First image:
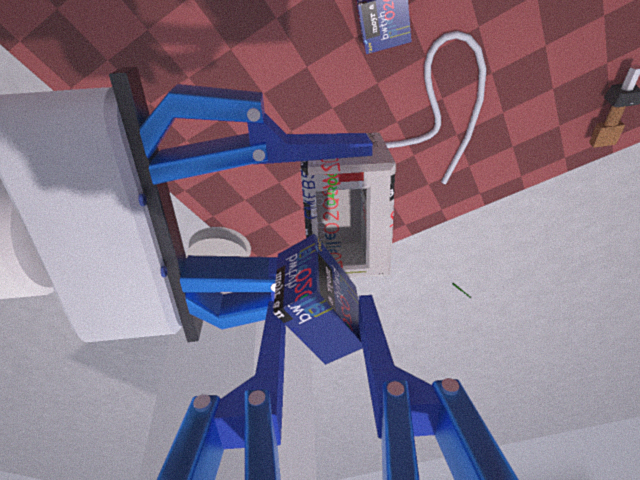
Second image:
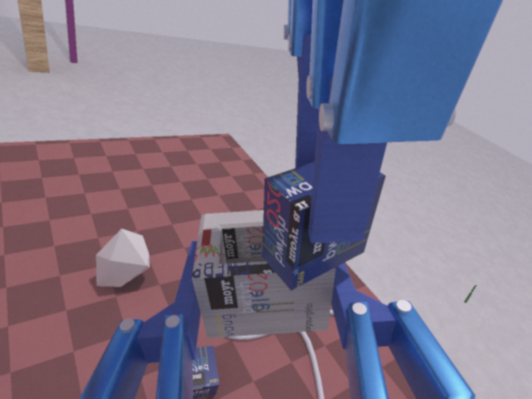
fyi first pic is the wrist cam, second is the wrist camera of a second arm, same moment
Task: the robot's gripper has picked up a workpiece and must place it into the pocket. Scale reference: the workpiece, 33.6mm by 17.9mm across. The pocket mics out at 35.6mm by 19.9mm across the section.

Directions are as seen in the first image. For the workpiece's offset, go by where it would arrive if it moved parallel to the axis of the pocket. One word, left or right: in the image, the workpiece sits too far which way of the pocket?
left
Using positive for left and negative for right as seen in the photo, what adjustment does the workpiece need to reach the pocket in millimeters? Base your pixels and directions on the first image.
-11.5 mm
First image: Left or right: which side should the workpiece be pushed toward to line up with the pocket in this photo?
right
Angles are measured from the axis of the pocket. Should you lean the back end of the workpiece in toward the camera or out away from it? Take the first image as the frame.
toward
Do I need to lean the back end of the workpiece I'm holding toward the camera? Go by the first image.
Yes.
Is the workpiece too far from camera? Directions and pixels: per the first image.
Yes
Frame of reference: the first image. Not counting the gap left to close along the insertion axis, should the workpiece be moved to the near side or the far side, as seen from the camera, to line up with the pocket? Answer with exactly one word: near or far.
near
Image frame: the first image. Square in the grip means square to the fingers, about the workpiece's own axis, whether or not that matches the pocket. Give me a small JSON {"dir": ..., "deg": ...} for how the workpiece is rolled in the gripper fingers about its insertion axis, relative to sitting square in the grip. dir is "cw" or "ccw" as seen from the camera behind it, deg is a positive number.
{"dir": "ccw", "deg": 29.7}
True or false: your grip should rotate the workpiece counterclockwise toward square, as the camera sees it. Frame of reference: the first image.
False
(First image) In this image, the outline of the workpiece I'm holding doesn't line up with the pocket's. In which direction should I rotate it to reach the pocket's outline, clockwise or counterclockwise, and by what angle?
Clockwise, 29.7°.
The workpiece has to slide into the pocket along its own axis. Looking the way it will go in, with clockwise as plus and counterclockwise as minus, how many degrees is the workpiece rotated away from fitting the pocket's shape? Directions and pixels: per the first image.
-29.7°
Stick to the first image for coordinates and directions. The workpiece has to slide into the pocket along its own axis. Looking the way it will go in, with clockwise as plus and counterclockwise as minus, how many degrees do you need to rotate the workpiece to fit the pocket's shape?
+29.7°
